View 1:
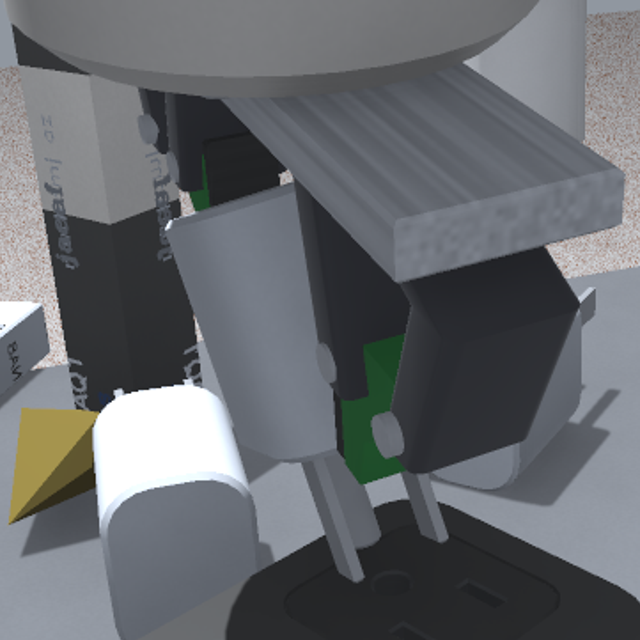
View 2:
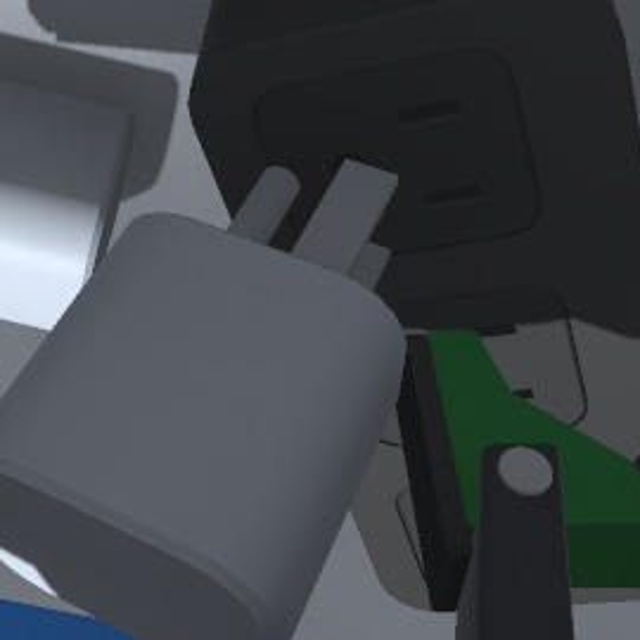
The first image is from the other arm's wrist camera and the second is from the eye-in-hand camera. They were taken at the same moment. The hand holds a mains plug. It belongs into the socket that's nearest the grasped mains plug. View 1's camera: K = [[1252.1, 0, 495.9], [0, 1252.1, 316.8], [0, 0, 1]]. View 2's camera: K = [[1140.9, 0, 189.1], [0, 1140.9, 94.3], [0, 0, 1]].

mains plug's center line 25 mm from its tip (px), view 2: [236, 352]
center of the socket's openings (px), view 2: [397, 163]
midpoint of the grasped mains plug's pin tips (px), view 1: [381, 550]
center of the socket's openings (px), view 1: [422, 599]
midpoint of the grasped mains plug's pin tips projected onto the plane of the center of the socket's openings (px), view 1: [382, 575]
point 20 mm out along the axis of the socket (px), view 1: [416, 471]
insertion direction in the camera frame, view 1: [0.01, 0.92, 0.40]
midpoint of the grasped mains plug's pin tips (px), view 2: [328, 193]
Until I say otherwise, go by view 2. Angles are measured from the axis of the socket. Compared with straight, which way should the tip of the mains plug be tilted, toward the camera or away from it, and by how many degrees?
Away from the camera, 7°
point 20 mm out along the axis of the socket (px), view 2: [399, 279]
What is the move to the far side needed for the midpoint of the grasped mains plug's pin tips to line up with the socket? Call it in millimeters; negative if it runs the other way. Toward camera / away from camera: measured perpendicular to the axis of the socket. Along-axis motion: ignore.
-1.8
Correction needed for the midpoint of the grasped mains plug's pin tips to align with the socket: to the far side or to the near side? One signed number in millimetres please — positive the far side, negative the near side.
-1.8
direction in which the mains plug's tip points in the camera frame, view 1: [0.29, 0.94, 0.16]
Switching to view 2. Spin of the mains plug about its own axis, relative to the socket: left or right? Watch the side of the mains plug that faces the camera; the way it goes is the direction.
right
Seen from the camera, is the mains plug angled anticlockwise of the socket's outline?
No
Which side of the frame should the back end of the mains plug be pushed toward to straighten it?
Right
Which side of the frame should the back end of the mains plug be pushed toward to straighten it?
Right
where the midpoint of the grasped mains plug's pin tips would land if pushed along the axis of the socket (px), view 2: [330, 172]
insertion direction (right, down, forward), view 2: [0.14, -0.56, 0.81]
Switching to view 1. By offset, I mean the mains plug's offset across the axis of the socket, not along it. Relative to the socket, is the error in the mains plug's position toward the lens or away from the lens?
Away from the lens
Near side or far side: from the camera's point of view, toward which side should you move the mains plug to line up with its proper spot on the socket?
Near side
